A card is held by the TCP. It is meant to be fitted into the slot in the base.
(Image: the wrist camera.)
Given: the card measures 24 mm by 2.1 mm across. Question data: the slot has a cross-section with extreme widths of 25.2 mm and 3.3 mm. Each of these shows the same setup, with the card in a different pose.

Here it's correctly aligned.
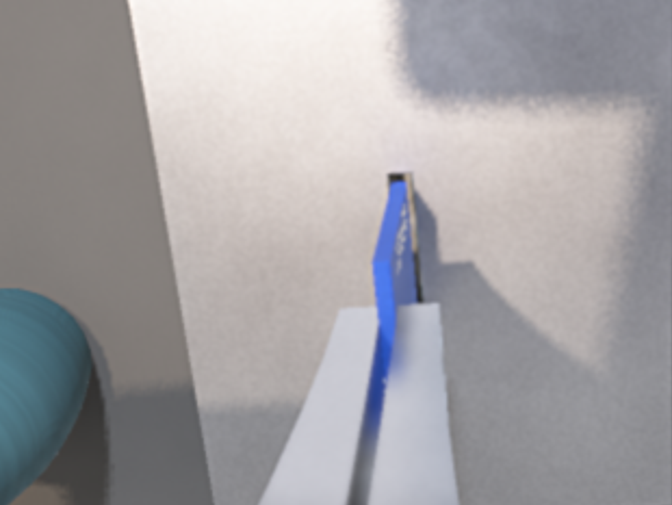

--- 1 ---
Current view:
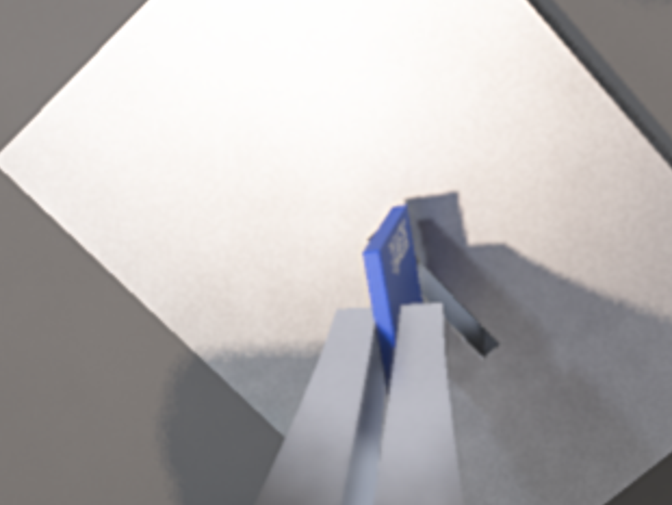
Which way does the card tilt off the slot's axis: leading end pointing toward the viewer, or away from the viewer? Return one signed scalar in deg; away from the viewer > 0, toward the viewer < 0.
4
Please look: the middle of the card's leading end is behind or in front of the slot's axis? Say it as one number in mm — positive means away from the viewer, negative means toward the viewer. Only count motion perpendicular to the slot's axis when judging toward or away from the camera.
-2.5
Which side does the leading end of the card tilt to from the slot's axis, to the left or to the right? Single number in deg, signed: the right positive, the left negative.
2
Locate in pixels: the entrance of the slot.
[434, 293]

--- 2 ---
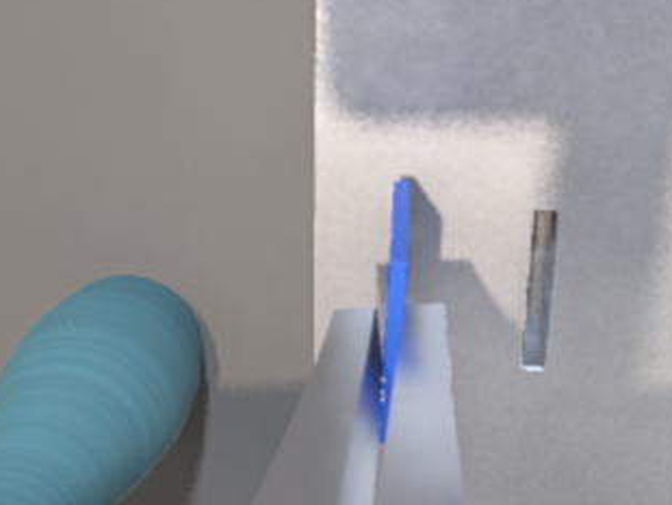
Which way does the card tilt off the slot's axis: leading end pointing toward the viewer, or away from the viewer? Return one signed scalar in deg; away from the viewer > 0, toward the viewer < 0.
-1
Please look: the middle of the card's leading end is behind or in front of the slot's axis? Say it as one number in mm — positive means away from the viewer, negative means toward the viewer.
-6.3
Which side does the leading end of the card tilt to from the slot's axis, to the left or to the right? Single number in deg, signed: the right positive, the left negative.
-3
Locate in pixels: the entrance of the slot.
[539, 291]

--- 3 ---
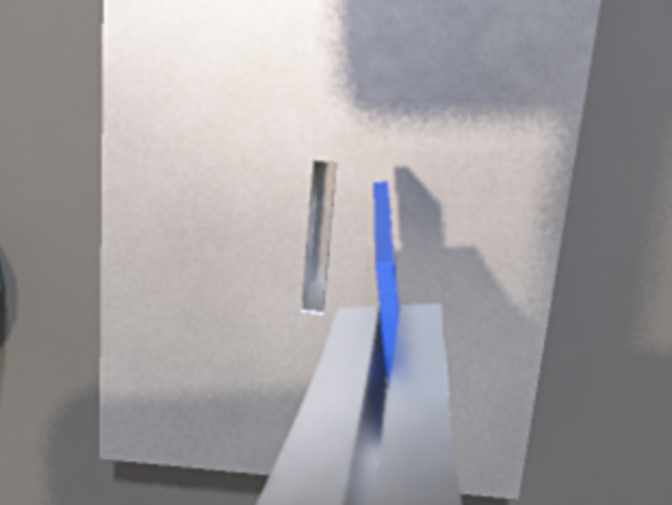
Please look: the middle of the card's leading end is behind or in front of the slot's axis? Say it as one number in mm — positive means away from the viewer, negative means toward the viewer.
-6.3
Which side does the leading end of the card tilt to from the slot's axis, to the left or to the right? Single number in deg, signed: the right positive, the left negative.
-3
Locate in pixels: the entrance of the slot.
[318, 238]

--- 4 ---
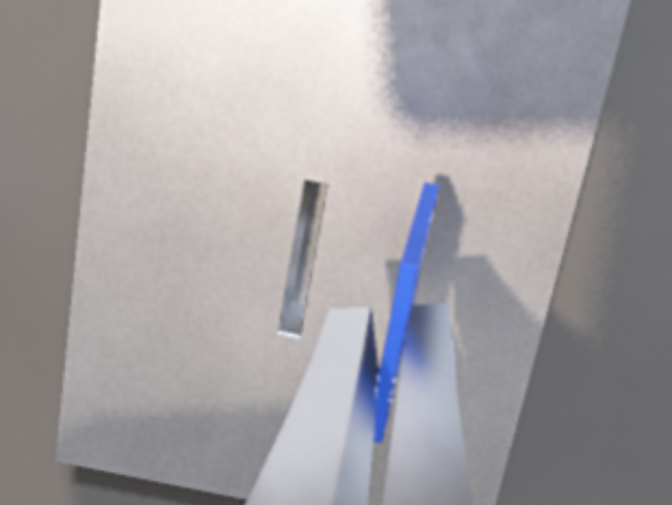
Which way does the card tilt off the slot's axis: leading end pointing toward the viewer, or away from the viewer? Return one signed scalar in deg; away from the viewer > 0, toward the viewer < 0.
-1
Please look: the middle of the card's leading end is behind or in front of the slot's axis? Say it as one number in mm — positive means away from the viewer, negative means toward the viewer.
-9.8
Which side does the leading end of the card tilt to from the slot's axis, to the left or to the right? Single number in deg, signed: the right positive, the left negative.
1
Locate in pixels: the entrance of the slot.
[302, 260]

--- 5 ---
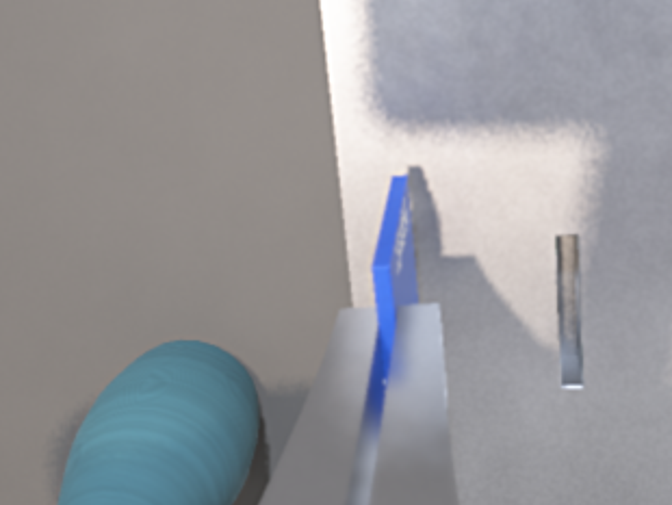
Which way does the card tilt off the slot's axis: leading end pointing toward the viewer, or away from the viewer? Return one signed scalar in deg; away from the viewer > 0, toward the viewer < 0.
-5
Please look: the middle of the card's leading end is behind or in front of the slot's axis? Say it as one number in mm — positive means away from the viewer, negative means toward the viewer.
-13.8
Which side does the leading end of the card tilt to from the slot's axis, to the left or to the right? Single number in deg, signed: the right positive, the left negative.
0
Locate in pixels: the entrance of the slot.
[569, 313]

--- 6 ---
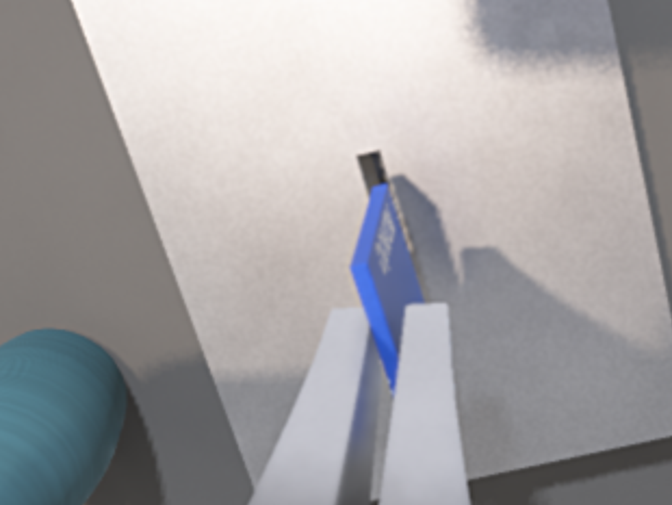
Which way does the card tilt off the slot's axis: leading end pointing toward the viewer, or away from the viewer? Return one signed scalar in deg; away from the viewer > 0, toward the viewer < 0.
0
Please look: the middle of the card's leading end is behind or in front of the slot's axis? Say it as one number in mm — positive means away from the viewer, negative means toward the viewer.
0.5
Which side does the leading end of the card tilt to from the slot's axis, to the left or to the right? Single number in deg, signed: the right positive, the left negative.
0
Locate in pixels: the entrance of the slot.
[391, 233]

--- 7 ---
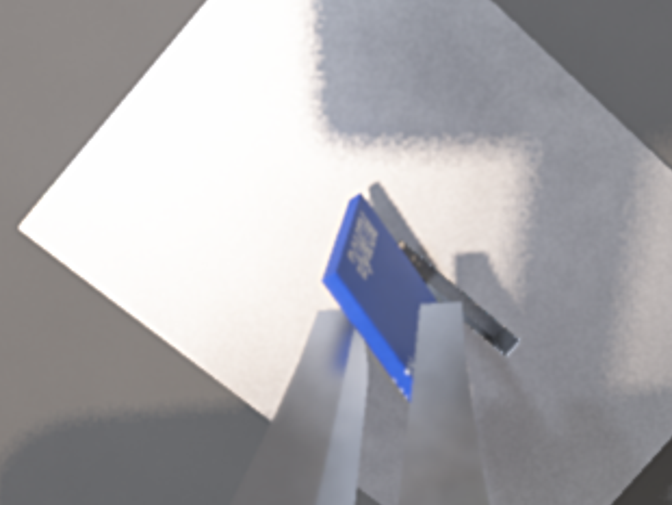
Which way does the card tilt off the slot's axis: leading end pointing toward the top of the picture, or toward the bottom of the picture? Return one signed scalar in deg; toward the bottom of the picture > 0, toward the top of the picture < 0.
-10
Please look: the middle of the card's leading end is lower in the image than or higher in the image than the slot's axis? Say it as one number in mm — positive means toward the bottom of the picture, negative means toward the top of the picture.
-9.4
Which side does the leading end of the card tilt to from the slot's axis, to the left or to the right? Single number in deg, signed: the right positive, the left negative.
9
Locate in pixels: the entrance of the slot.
[454, 299]
